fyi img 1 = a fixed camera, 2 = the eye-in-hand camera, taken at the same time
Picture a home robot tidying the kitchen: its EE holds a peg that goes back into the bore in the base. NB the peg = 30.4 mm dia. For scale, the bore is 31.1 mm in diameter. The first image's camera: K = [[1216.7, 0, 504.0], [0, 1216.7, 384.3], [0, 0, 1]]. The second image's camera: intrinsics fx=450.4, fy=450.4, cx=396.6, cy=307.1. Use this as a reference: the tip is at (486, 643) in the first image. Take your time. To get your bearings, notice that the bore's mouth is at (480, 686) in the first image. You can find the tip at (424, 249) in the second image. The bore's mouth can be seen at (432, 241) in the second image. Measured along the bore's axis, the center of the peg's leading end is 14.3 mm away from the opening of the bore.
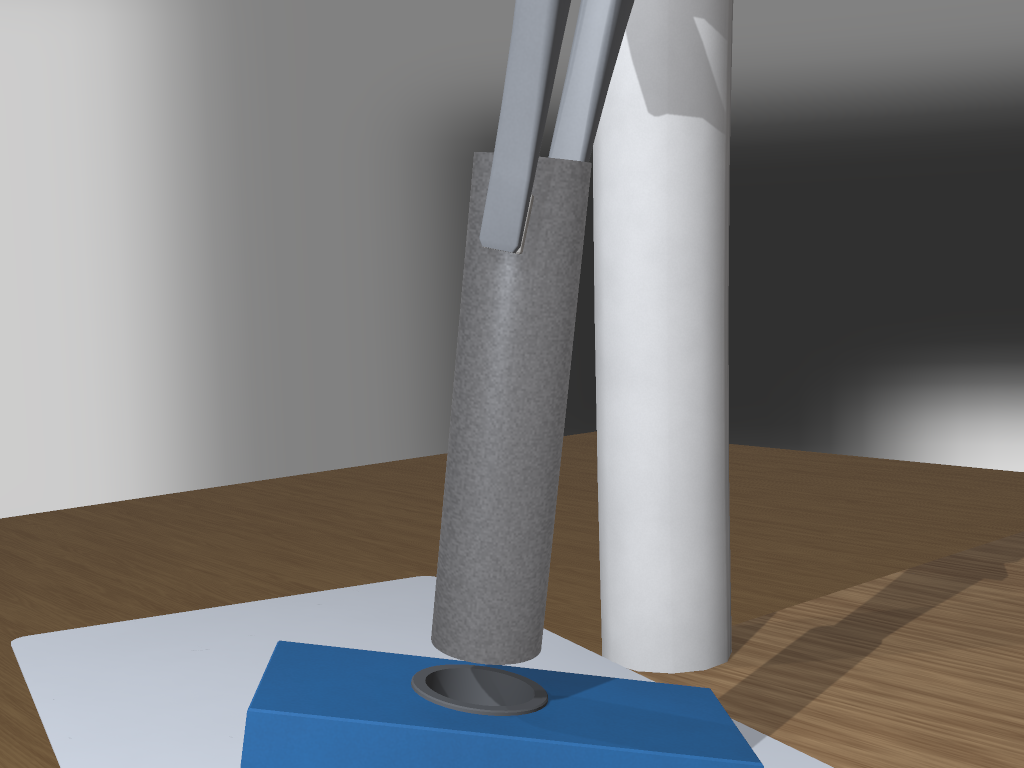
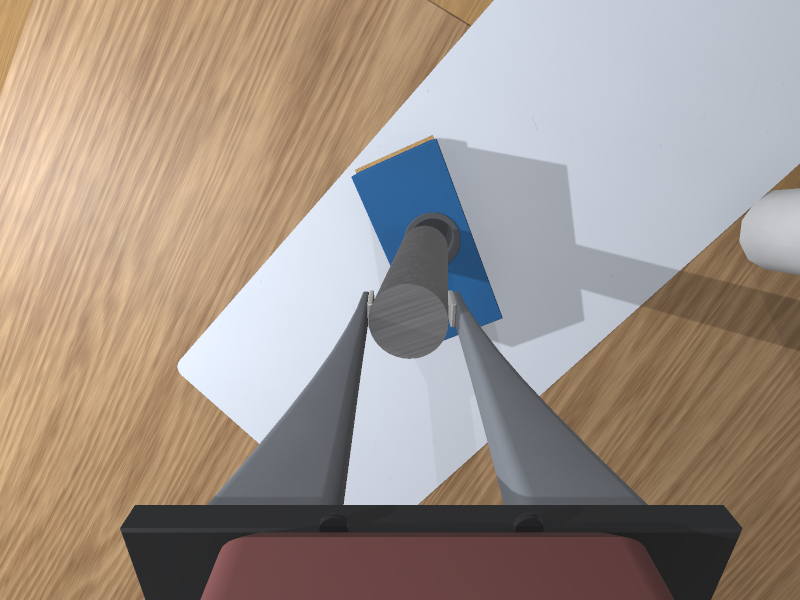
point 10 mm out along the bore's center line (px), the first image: (484, 651)
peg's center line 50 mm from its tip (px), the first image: (503, 465)
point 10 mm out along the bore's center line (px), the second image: (433, 244)
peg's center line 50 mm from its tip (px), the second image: (420, 268)
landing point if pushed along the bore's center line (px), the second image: (423, 244)
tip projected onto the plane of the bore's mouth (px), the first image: (479, 693)
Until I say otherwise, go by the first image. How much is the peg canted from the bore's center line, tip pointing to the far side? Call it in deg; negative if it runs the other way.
5
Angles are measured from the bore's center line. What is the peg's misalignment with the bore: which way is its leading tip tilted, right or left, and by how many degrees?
Right, 2 degrees
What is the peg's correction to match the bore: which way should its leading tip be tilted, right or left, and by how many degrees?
Left, 2 degrees
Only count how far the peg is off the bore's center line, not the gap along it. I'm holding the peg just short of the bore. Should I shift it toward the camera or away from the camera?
I should shift it away from the camera.
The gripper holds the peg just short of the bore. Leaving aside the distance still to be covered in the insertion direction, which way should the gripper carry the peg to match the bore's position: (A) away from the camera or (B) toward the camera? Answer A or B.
A
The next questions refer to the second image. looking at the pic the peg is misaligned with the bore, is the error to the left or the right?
to the left
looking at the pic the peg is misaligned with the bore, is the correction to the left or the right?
to the right
